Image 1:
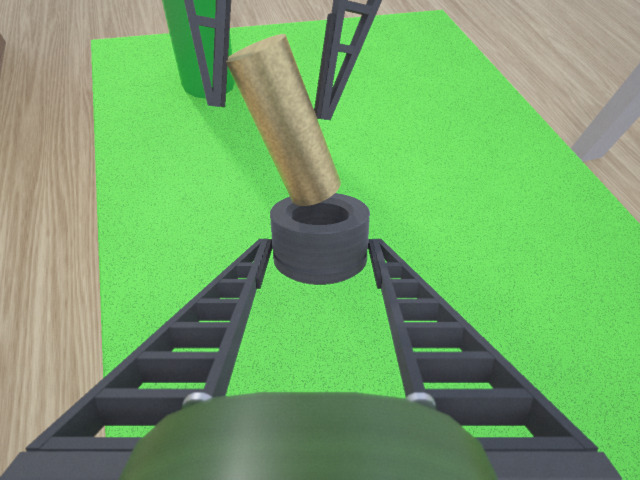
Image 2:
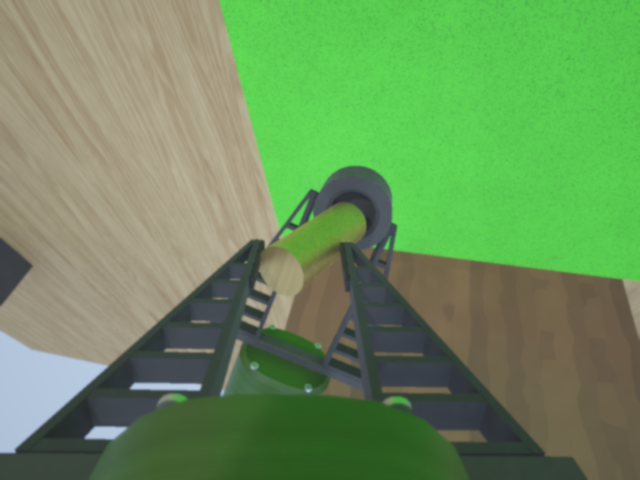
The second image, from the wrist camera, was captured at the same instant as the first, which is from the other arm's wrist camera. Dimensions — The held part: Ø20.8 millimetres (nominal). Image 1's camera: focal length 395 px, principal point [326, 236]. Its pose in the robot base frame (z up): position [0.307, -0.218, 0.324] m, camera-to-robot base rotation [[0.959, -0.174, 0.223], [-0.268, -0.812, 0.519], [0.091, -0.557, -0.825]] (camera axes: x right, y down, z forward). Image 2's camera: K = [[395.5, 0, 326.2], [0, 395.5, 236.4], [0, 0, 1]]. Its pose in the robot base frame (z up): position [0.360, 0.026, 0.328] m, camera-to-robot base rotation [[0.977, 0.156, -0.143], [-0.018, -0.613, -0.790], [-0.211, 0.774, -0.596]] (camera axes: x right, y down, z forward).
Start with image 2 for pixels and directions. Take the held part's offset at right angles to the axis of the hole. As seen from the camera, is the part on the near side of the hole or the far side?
far
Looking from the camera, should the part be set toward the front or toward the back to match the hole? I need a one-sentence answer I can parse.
It should be set toward the front.
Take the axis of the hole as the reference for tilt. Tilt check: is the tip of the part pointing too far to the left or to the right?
right
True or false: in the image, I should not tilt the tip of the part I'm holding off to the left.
False
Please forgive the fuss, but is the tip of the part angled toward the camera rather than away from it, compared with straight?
Yes
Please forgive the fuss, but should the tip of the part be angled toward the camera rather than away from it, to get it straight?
No
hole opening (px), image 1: [320, 209]
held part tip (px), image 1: [315, 189]
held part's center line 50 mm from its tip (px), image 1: [261, 62]
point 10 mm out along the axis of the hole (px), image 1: [319, 186]
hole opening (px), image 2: [352, 215]
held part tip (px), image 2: [346, 222]
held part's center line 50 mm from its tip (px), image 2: [287, 266]
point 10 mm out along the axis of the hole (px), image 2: [350, 222]
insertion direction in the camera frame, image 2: [0.15, -0.40, 0.90]
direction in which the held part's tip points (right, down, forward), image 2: [0.50, -0.37, 0.79]
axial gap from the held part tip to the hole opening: 0.91 cm
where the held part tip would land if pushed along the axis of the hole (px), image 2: [348, 215]
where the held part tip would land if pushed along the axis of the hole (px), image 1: [316, 211]
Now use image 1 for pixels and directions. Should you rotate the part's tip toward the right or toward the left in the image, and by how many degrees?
Toward the left, 19.7°
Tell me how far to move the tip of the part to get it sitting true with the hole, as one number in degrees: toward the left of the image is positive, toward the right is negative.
19.7°
